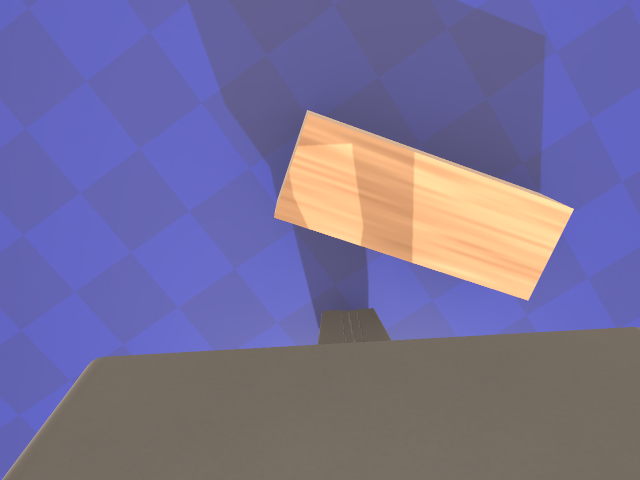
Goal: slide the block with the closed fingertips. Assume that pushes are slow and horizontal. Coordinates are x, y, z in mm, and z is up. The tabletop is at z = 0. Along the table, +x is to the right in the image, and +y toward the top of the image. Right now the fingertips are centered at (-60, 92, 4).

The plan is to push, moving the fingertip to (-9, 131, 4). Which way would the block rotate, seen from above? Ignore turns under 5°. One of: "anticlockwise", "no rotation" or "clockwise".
anticlockwise

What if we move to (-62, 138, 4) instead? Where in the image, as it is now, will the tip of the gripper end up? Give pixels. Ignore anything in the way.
(343, 171)
